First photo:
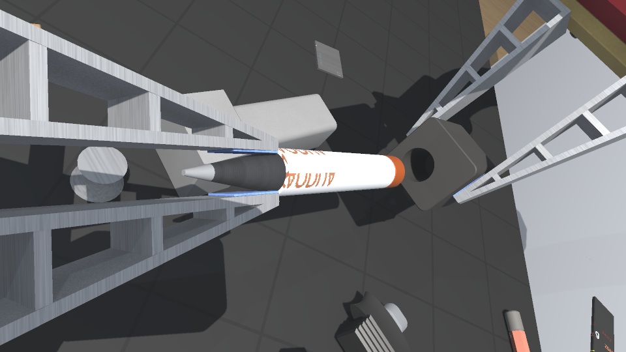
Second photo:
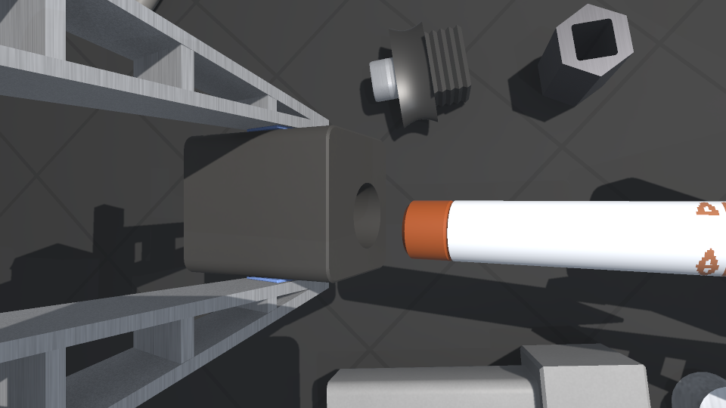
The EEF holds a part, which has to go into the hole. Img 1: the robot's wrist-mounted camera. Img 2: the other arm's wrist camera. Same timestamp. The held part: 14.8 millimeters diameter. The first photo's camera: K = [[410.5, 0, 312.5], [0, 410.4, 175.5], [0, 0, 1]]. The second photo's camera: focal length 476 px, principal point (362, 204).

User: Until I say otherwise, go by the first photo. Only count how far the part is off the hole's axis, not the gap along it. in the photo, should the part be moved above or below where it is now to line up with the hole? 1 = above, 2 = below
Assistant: 1
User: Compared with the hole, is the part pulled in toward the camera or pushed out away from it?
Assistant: Pushed out
